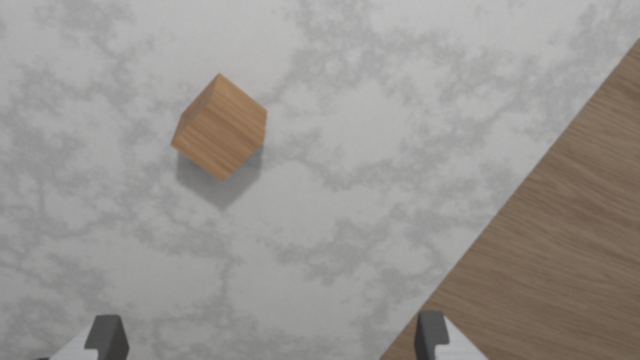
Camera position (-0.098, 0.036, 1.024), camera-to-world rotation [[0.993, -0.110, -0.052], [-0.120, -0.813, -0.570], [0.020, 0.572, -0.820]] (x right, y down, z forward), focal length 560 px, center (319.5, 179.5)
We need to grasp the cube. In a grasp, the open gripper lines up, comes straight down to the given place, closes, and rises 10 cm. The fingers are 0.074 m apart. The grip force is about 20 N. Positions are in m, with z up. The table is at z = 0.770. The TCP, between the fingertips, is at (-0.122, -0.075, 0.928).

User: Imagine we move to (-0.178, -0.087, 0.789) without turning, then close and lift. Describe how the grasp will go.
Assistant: A finger hits the cube on the way in.

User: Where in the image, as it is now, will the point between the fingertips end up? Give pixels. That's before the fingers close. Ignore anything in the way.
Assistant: (172, 126)

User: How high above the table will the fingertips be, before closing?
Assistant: 0.019 m
